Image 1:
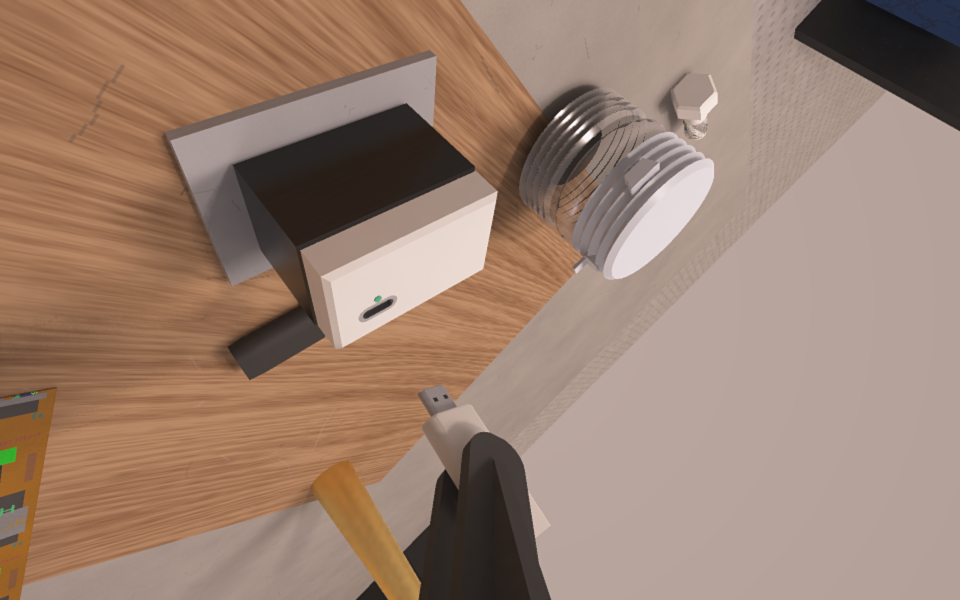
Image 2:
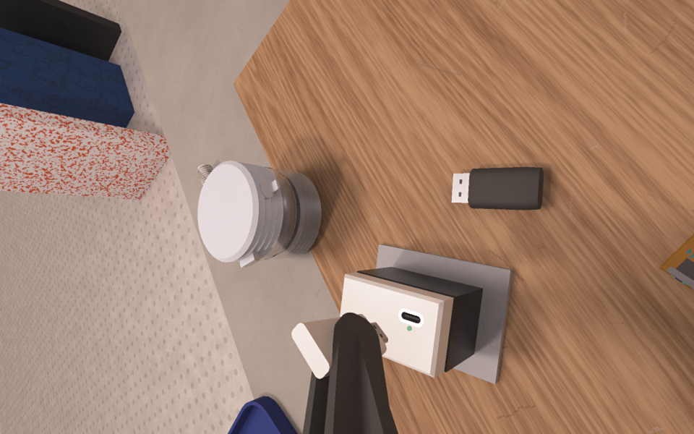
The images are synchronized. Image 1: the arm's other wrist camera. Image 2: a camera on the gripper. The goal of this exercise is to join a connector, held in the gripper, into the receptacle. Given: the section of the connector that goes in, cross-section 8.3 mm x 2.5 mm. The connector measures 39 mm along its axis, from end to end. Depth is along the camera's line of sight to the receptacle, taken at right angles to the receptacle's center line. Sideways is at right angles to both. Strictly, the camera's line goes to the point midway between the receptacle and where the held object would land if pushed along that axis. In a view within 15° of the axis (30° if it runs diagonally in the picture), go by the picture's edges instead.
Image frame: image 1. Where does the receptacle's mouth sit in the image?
[378, 308]
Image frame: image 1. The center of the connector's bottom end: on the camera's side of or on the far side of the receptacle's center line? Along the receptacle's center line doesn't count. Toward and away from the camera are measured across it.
Camera's side
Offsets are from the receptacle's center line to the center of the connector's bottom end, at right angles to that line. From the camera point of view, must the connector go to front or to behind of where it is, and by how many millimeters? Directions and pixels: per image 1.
To behind, 0.9 mm
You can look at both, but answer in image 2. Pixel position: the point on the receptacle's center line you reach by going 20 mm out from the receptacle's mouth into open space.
[383, 326]
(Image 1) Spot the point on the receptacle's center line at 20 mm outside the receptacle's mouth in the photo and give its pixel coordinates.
[424, 366]
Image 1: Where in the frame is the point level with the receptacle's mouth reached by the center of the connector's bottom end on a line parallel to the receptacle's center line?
[369, 313]
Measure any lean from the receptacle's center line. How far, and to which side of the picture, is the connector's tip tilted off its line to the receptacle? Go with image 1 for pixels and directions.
6° to the right
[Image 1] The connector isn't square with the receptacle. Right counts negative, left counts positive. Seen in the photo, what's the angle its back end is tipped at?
6°
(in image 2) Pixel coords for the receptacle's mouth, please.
[410, 317]
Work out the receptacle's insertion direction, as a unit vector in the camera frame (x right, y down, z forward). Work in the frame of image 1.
[-0.62, -0.67, 0.40]
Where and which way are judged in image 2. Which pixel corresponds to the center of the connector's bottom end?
[380, 332]
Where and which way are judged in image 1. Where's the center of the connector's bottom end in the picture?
[430, 389]
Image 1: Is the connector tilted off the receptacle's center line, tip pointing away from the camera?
No
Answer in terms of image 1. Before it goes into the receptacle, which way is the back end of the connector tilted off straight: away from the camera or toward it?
The back end is tilted 4° away from the camera.
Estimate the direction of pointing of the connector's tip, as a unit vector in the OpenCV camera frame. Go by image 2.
[0.55, 0.13, 0.83]
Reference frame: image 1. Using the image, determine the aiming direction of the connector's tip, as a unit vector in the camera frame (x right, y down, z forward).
[-0.55, -0.76, 0.35]
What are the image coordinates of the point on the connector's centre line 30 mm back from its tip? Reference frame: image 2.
[329, 345]
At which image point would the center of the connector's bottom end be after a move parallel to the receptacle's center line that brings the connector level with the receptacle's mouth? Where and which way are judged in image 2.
[416, 319]
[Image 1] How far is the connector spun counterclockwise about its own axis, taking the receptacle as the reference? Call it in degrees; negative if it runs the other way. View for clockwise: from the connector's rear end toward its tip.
-36
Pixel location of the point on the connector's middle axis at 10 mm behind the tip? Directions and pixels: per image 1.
[453, 425]
